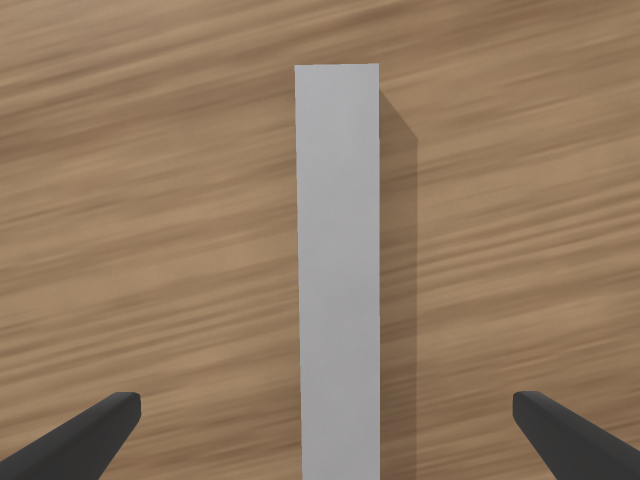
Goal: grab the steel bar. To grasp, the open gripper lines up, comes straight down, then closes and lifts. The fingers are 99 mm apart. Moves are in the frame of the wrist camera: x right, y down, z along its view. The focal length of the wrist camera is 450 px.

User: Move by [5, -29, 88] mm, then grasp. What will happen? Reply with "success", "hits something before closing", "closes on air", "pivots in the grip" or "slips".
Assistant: success
